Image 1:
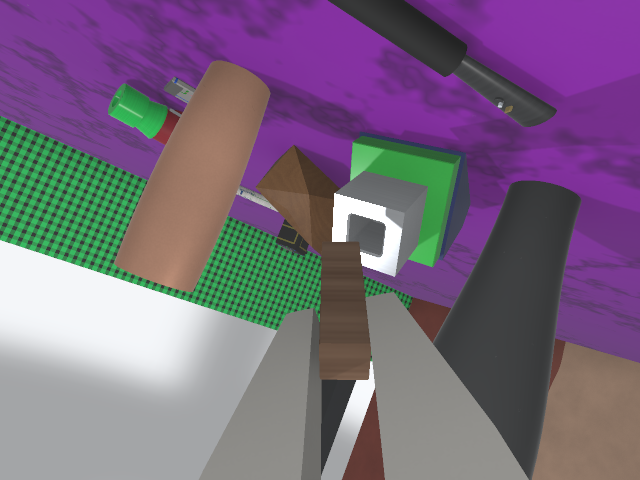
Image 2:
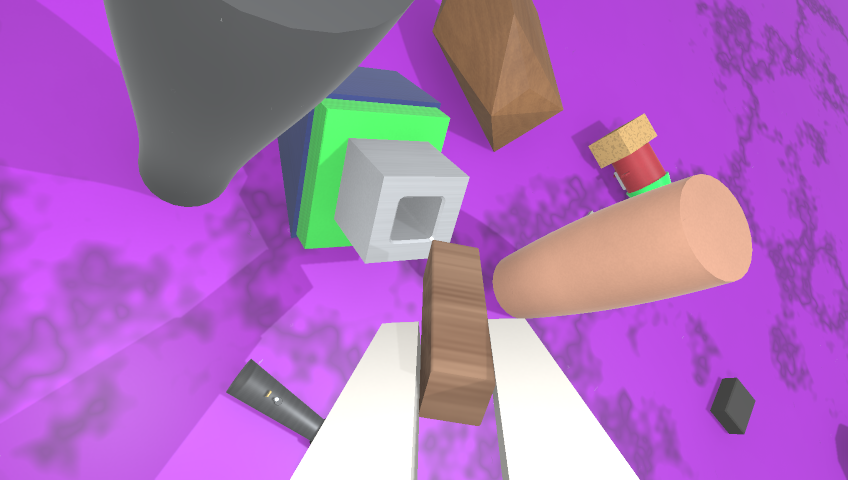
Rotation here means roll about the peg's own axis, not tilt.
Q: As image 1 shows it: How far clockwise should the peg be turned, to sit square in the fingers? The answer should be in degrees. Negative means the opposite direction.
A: -15.0

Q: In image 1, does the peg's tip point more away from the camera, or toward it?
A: Away

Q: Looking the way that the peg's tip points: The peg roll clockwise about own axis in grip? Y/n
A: Yes

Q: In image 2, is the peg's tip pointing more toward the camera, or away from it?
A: Away

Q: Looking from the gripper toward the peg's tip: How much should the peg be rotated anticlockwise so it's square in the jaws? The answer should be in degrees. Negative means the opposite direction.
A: +15.0

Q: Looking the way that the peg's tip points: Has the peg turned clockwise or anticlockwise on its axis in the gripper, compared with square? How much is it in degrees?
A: 15.0 degrees clockwise
